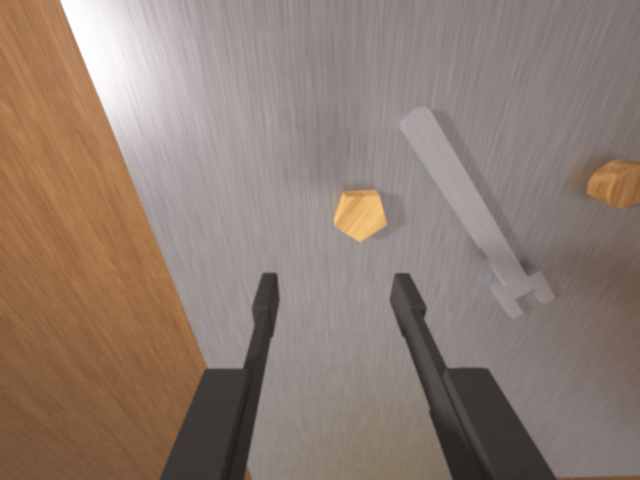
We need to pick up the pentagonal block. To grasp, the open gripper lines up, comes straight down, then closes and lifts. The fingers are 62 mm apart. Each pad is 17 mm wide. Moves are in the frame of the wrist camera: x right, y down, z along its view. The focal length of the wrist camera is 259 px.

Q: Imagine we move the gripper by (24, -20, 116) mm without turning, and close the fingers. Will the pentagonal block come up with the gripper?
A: No
